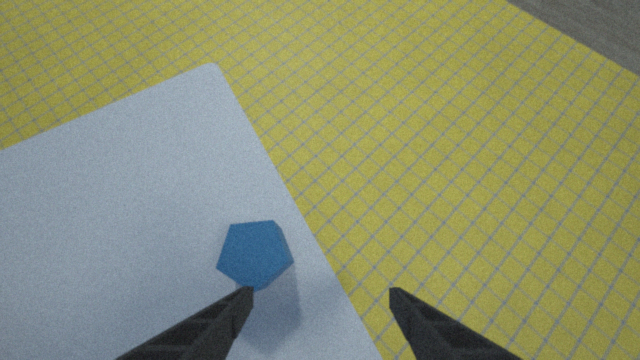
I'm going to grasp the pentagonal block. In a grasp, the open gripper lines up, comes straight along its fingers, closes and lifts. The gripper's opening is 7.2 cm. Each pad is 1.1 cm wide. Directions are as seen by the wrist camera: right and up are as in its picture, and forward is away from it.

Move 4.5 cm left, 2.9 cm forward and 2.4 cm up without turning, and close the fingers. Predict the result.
It's held firmly, and lifts cleanly.

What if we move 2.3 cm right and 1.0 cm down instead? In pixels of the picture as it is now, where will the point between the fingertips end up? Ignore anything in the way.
(364, 315)
